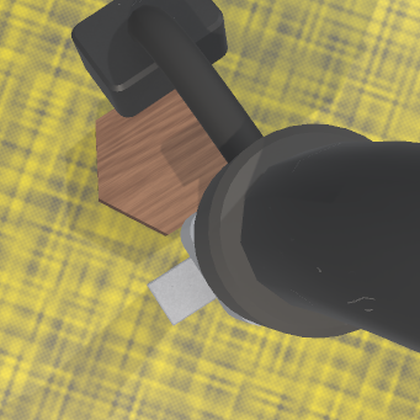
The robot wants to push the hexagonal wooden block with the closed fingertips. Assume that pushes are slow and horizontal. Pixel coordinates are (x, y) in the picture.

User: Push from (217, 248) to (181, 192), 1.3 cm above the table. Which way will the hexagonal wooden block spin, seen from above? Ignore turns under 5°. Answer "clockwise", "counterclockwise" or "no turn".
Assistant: no turn

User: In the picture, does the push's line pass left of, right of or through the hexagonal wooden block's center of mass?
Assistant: Through it

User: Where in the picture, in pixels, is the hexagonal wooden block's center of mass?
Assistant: (163, 159)

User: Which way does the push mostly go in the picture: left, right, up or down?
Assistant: up
